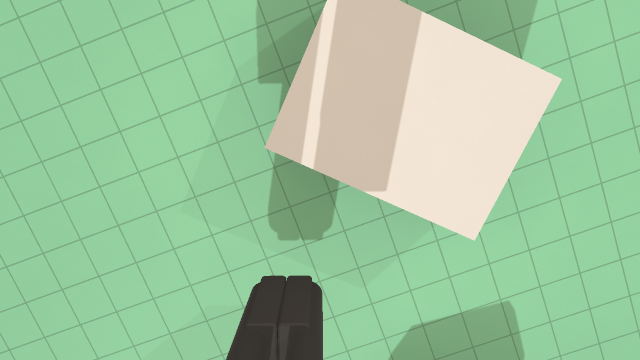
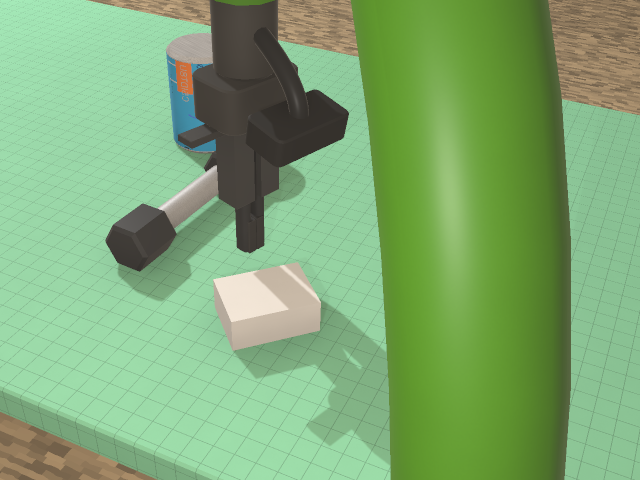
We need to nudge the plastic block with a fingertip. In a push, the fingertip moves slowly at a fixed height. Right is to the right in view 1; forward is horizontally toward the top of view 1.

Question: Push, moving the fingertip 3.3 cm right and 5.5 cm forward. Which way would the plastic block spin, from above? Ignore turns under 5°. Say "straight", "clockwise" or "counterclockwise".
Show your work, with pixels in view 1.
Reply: The push goes from (287, 298) to (384, 141).
In view 1, it goes mostly up.
The center of mass is at (401, 113).
The push's line passes through the center of mass.
Pushing up, through the center of mass, slides it with almost no turn.
Answer: straight
